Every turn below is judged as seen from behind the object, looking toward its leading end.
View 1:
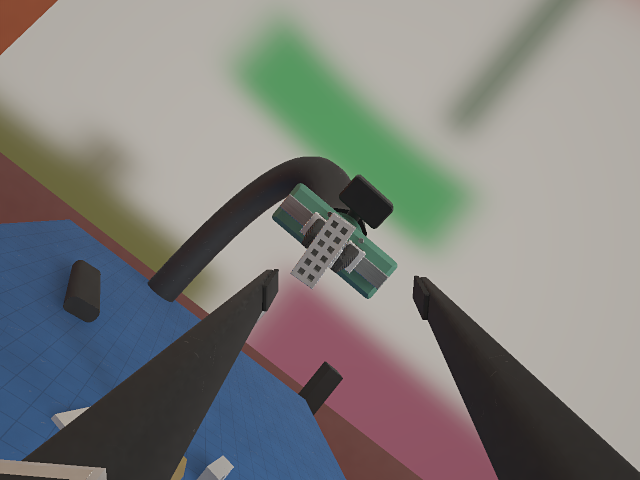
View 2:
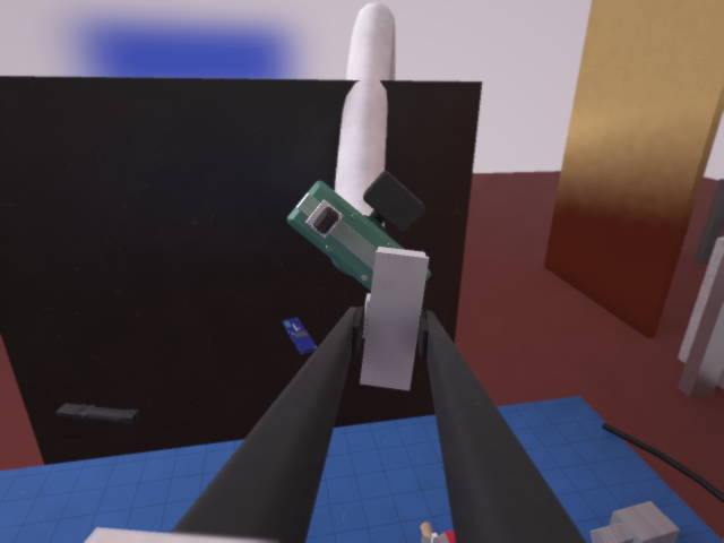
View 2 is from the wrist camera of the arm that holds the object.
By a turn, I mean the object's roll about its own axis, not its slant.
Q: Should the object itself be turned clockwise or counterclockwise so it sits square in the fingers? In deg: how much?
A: 4.8° counterclockwise
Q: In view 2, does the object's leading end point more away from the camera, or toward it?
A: Away
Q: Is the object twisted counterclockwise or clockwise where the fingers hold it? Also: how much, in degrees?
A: 4.8° clockwise
